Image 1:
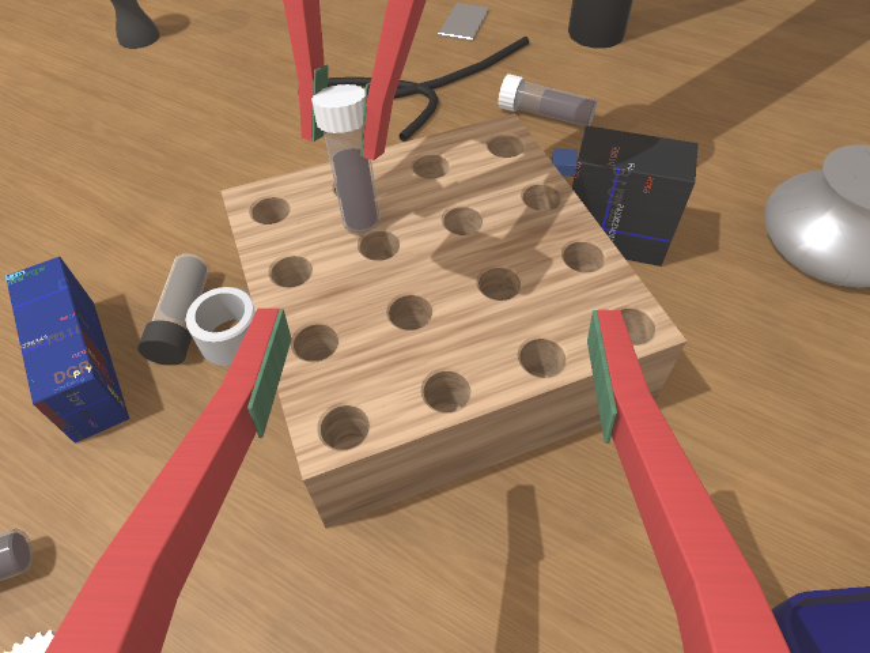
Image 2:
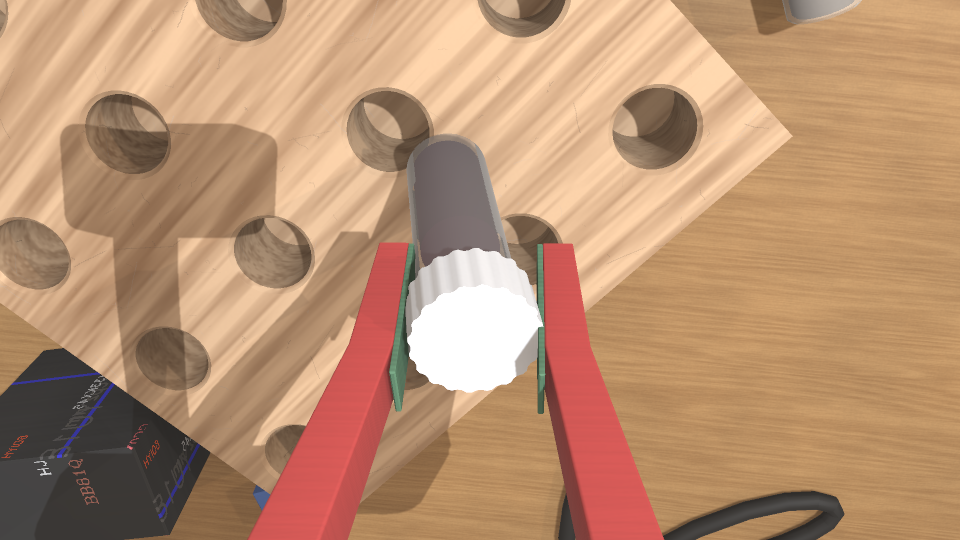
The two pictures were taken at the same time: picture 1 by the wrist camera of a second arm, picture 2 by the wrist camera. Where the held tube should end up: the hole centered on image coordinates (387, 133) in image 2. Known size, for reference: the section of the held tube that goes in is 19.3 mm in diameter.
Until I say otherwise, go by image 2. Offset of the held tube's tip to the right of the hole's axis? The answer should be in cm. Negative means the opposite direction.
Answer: 1.6
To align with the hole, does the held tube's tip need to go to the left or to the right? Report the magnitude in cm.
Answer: 1.6 cm left
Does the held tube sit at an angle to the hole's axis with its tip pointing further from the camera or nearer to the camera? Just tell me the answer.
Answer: nearer
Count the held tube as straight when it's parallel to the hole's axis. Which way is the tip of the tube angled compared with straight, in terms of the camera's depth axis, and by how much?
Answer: Toward the camera, 6°
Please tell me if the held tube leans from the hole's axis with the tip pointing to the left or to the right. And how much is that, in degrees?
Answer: 10° left
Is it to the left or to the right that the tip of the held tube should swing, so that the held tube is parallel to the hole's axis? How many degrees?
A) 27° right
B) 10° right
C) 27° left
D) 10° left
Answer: B
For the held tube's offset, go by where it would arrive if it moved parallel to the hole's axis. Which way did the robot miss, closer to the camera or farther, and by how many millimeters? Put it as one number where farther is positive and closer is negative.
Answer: +3 mm
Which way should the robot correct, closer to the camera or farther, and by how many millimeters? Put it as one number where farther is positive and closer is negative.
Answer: -3 mm
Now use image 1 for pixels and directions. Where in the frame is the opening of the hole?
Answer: (379, 243)
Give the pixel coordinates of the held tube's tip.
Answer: (362, 222)
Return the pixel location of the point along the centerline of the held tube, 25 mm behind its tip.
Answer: (354, 179)
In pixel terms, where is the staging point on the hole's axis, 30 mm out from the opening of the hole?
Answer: (373, 199)
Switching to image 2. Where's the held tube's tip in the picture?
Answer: (446, 168)
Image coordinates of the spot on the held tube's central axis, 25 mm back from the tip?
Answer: (455, 220)
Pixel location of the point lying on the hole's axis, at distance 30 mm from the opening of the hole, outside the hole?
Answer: (370, 174)
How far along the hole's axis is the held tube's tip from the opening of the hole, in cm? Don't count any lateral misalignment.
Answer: 0.2 cm
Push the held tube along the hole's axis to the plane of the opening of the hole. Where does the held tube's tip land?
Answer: (446, 165)
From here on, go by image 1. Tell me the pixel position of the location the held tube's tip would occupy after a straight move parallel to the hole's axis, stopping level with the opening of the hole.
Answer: (362, 225)
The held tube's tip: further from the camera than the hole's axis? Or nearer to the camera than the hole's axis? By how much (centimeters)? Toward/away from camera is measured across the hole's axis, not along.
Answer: 1.5 cm further
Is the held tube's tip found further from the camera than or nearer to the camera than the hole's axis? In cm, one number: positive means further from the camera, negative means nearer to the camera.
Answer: 1.5
